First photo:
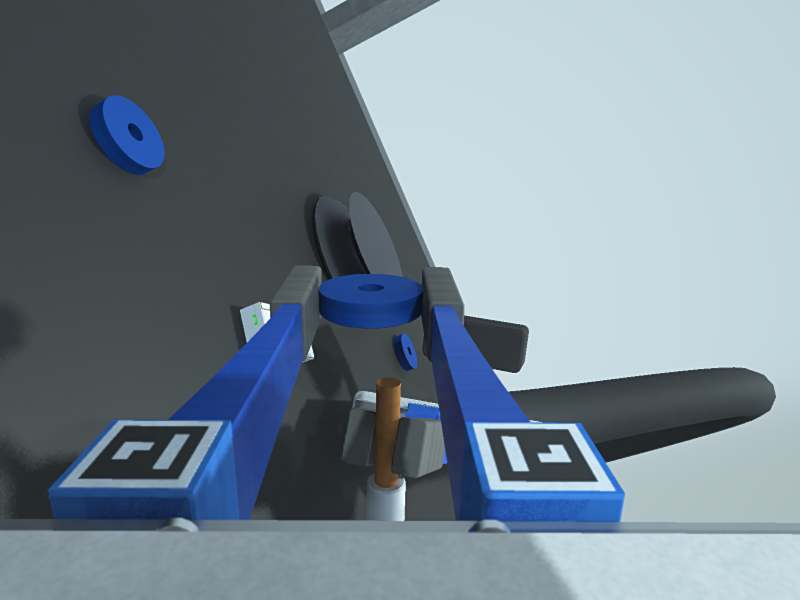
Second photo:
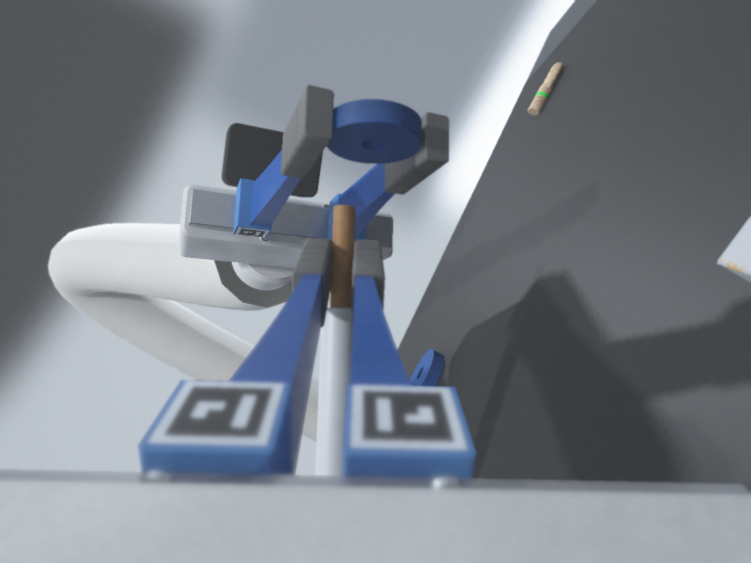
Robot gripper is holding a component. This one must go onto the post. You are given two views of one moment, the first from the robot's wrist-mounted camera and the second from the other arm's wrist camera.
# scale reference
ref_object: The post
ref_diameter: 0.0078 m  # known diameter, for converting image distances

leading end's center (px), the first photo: (371, 310)
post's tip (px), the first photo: (388, 382)
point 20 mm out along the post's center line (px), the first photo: (390, 322)
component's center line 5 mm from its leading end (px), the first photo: (371, 295)
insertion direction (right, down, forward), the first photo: [-0.03, 0.96, 0.28]
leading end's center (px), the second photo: (373, 144)
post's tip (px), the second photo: (344, 207)
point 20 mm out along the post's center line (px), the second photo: (346, 154)
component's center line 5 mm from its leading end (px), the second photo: (373, 131)
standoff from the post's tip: 20.4 mm
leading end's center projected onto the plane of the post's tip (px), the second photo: (371, 202)
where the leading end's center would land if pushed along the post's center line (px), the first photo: (370, 368)
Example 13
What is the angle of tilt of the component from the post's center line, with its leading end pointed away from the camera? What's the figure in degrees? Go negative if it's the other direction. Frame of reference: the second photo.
-2
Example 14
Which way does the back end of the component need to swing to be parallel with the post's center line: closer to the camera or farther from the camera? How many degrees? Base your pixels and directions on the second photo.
closer, 2°
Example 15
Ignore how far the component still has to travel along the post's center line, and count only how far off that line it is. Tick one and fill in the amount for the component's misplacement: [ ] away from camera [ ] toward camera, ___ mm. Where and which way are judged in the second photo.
Toward camera, 8.1 mm
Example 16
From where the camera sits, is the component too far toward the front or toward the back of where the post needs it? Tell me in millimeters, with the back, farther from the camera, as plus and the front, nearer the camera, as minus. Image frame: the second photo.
-8.1 mm
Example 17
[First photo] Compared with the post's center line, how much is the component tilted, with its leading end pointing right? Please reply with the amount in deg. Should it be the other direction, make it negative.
+1
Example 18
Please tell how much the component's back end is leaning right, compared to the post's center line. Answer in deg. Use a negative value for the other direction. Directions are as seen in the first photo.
-1
